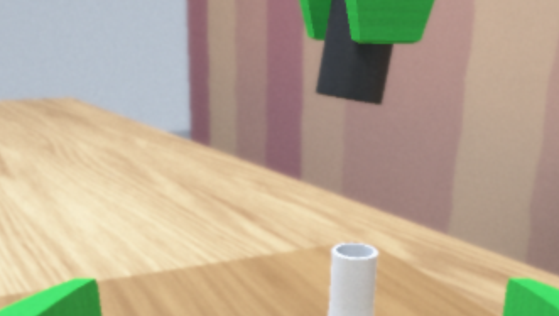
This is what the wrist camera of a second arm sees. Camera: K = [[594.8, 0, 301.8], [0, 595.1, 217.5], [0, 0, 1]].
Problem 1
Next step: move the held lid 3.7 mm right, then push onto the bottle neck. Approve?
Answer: No. Swing the held lid's top 8° left and 7° closer to the camera, pivoting on its bottom. Then make that move, and guide it straight on.
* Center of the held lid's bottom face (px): [348, 99]
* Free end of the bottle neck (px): [355, 250]
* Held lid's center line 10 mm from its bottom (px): [356, 57]
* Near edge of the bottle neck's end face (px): [354, 258]
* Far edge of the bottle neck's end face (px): [355, 242]
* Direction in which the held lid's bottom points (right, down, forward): [-0.17, 0.97, 0.20]
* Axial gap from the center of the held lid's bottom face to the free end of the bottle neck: 38.6 mm
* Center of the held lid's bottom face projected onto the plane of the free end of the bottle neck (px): [340, 249]
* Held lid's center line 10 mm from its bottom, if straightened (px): [350, 56]
